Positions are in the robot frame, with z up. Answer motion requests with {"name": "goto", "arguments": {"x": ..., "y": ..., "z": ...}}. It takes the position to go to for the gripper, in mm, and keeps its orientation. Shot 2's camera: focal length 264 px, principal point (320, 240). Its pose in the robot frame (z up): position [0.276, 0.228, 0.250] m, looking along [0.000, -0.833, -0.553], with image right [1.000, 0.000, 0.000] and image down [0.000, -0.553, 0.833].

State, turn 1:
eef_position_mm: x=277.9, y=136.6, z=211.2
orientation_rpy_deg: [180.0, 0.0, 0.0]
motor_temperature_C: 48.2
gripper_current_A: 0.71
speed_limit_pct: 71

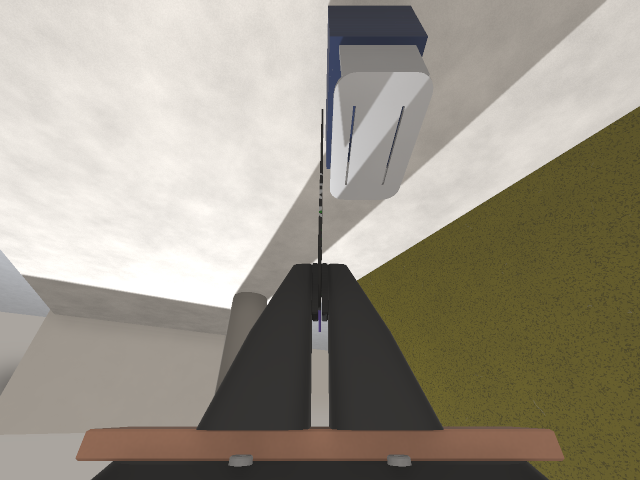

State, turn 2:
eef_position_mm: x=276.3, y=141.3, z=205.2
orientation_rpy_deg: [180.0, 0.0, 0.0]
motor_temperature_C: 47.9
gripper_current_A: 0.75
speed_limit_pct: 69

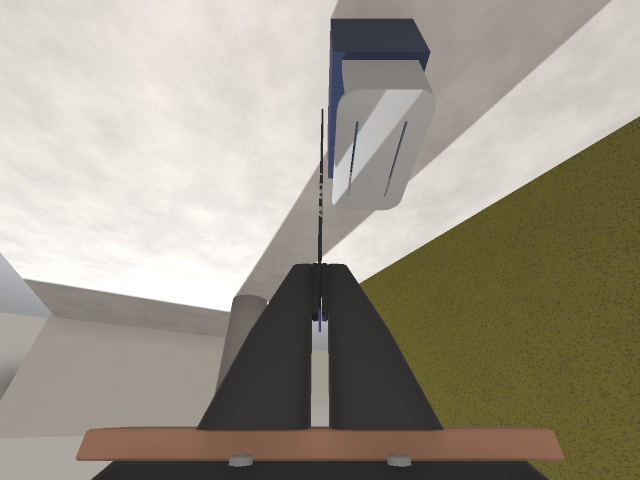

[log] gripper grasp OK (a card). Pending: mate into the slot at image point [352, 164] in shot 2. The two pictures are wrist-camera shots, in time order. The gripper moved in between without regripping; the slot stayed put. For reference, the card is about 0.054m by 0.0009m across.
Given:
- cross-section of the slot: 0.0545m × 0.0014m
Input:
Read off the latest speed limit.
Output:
69%
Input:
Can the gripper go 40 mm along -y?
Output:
{"name": "goto", "arguments": {"x": 276.3, "y": 101.3, "z": 205.2}}
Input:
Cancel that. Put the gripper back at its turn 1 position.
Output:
{"name": "goto", "arguments": {"x": 277.9, "y": 136.6, "z": 211.2}}
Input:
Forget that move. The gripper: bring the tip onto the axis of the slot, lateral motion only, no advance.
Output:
{"name": "goto", "arguments": {"x": 294.0, "y": 133.0, "z": 205.2}}
